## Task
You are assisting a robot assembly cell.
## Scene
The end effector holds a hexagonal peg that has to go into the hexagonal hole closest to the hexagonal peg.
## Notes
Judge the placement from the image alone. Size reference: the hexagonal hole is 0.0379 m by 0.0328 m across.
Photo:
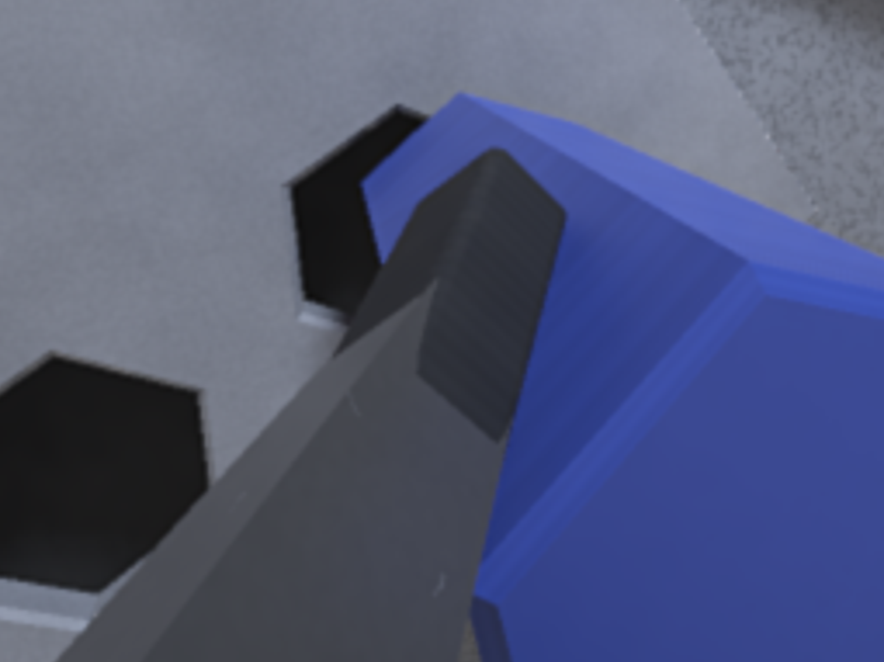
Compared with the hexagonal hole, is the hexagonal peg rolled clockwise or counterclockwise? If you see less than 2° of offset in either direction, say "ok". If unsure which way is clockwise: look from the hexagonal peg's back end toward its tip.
counterclockwise
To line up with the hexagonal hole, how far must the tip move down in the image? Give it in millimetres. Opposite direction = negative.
3.7
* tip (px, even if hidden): (485, 208)
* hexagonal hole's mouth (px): (411, 231)
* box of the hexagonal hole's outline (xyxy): [290, 116, 521, 346]
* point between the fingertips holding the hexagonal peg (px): (671, 383)
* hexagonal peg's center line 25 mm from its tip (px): (518, 246)
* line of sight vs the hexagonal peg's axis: 15°
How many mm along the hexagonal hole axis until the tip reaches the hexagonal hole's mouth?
Hard to tell when looking along the axis: roughly 0 to 12 mm. A look from the side would settle it.
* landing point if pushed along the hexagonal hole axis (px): (480, 202)
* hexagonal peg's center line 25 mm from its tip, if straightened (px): (518, 246)
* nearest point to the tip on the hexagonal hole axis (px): (414, 238)
